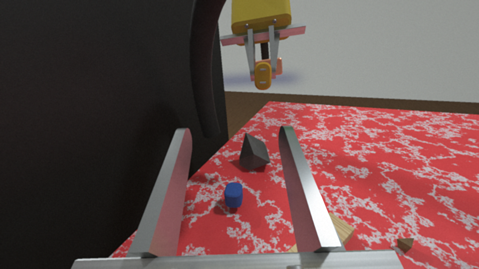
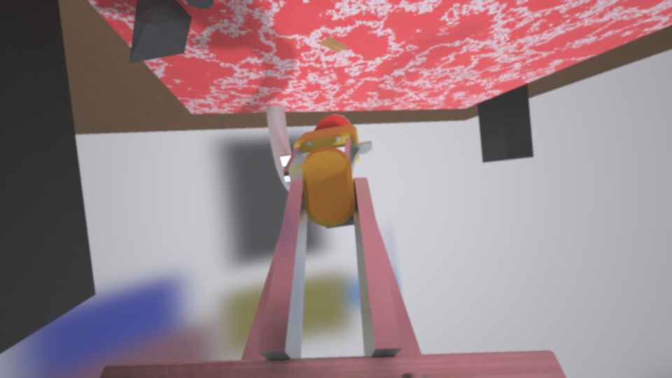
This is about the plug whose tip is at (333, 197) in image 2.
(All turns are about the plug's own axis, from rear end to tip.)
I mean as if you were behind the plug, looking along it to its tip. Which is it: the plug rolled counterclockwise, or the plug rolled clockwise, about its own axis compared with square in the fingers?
Counterclockwise
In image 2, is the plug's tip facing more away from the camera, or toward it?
Away
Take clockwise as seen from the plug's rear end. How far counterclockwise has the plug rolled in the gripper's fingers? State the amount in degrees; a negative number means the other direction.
4
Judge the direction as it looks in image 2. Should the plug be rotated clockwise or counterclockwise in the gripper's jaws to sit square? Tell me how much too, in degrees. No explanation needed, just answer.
4° clockwise
